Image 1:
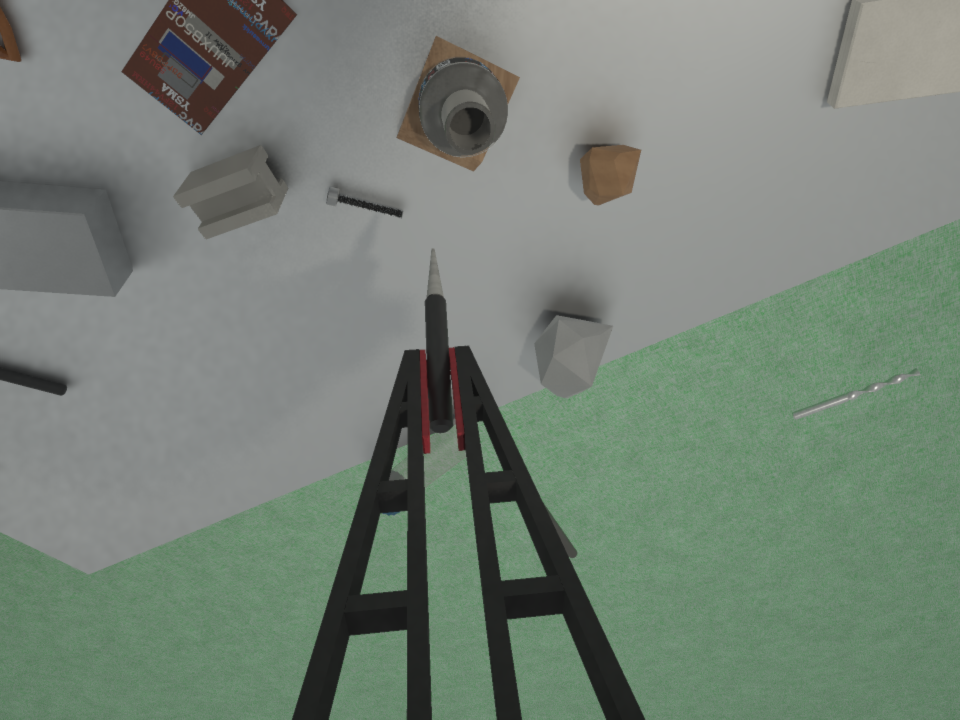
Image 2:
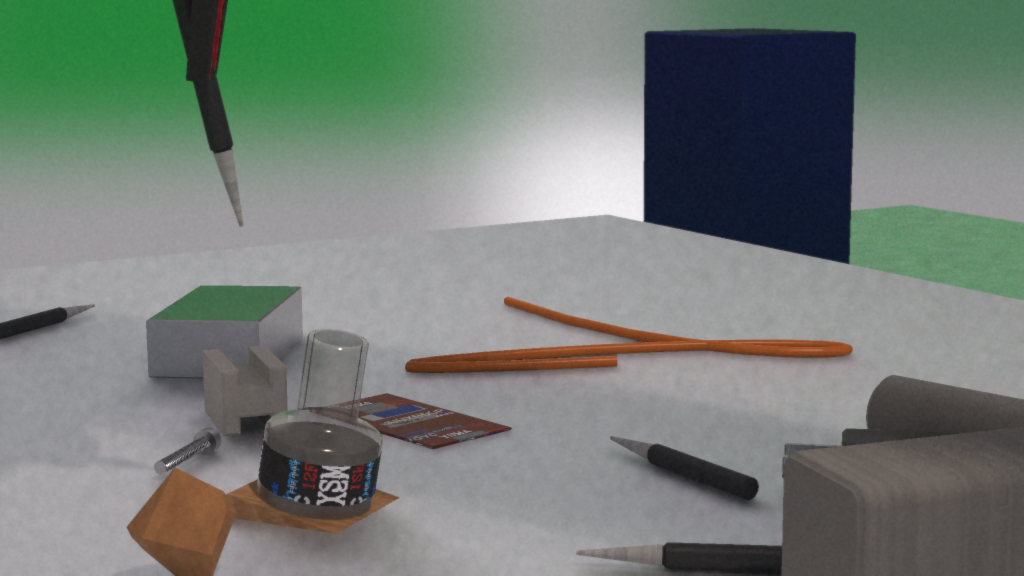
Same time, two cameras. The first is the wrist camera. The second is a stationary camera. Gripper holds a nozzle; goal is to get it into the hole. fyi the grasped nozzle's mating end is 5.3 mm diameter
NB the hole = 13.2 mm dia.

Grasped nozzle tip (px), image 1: (433, 249)
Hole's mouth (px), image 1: (470, 129)
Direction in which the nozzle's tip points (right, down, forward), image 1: [-0.08, -0.81, 0.58]
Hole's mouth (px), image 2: (338, 338)
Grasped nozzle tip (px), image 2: (241, 226)
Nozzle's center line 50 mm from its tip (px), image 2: (195, 43)
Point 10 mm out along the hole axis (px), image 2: (343, 302)
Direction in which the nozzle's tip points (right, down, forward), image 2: [0.20, 0.95, 0.23]
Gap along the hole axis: 22.4 mm
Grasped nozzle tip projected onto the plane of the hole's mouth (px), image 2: (231, 305)
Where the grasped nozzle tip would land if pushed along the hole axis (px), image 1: (430, 224)
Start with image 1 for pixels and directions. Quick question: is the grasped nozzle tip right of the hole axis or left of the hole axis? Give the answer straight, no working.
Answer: Left
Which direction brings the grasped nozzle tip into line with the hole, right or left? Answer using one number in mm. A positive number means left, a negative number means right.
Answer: -18.7
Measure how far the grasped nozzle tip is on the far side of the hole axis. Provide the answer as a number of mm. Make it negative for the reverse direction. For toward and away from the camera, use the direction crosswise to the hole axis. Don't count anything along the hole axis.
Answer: 28.4
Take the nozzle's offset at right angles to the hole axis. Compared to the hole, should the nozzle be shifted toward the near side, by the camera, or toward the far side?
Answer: Toward the near side, 28.4 mm.
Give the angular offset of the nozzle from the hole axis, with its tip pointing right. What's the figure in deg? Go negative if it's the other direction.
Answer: 4
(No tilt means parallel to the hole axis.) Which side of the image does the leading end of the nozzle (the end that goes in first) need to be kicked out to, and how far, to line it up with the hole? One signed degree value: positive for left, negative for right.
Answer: 4°
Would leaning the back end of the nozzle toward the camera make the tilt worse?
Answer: No
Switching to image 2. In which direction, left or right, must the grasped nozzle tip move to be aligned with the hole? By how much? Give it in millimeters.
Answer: Right, 29.5 mm
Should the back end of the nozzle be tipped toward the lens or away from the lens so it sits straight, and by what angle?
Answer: Toward the lens, 3°
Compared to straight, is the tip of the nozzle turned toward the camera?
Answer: Yes
